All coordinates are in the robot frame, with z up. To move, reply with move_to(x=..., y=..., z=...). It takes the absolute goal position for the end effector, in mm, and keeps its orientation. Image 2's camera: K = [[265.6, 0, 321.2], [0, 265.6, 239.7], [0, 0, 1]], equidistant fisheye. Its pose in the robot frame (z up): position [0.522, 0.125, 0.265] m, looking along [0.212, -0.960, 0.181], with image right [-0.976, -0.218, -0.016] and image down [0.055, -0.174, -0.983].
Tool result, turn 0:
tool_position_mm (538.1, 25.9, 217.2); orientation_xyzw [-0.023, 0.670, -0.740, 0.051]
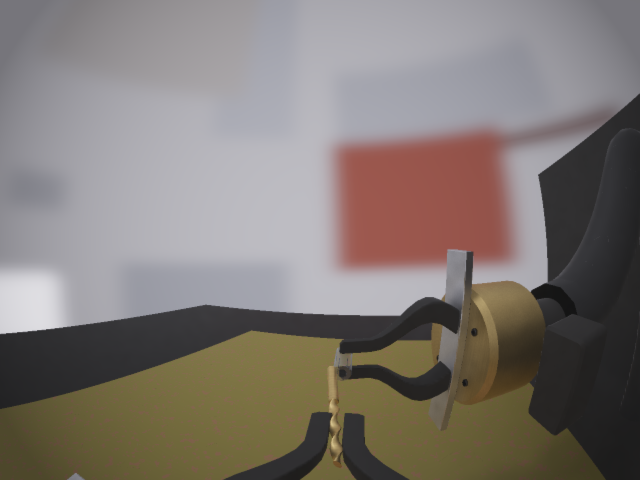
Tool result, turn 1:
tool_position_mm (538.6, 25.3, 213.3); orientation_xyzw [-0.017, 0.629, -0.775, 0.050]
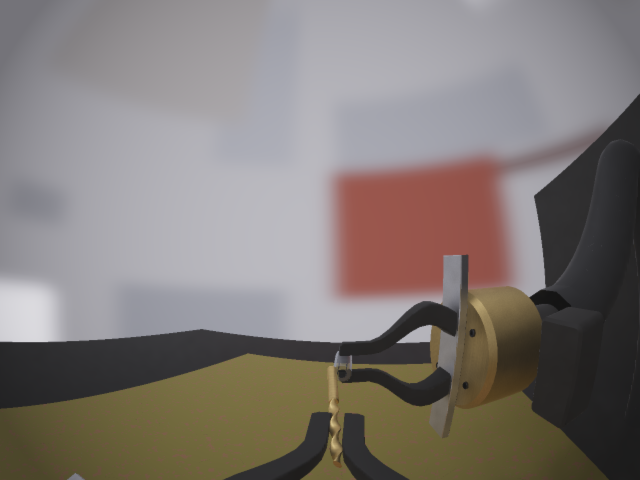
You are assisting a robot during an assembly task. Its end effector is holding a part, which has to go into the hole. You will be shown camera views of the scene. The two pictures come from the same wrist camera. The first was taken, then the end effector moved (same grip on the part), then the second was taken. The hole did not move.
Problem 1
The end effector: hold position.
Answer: move_to(x=538.6, y=25.3, z=213.3)
